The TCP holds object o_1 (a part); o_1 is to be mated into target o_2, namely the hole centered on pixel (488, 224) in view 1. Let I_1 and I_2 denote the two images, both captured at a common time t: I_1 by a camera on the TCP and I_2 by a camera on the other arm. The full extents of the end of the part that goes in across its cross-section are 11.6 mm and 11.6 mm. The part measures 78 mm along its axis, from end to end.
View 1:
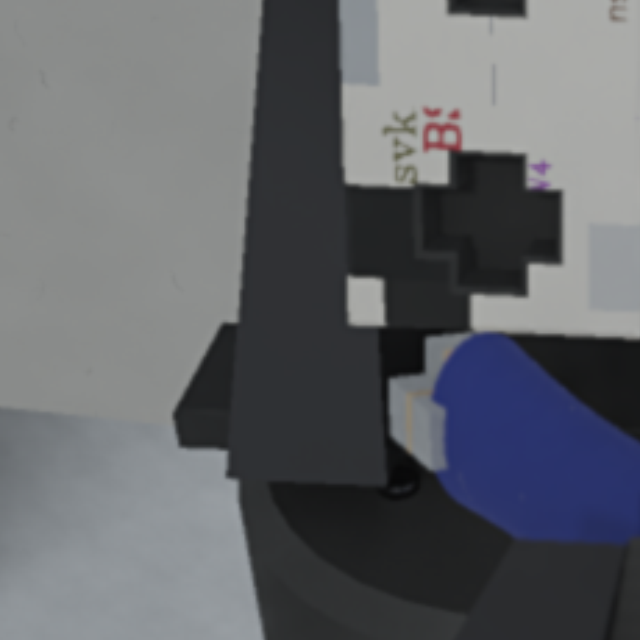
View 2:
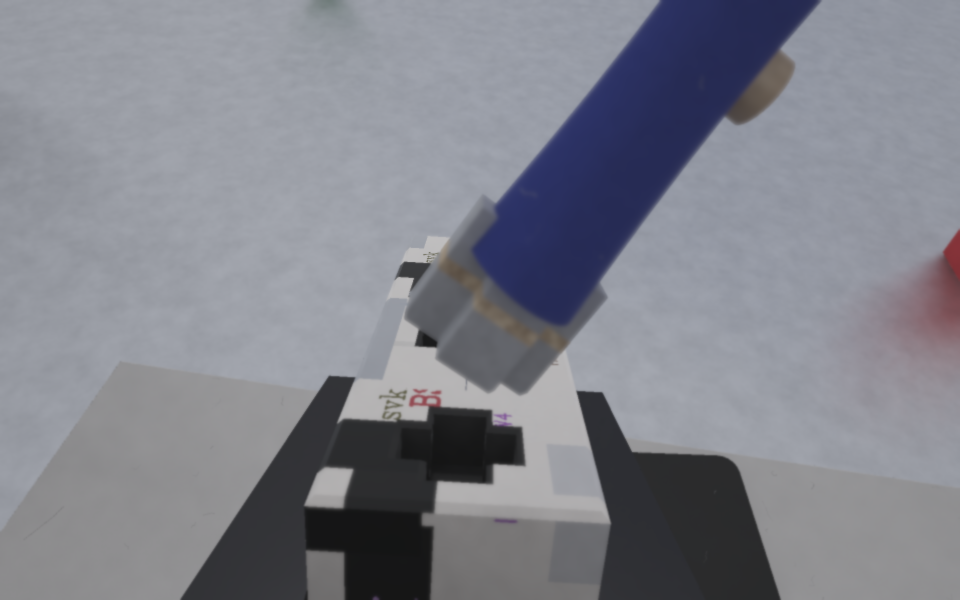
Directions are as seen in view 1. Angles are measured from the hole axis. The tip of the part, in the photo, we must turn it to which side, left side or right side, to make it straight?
right
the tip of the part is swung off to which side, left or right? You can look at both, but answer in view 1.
left
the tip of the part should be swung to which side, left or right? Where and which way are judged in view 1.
right
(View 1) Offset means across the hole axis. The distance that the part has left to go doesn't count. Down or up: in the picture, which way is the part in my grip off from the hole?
down
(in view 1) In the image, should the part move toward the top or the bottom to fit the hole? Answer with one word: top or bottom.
top
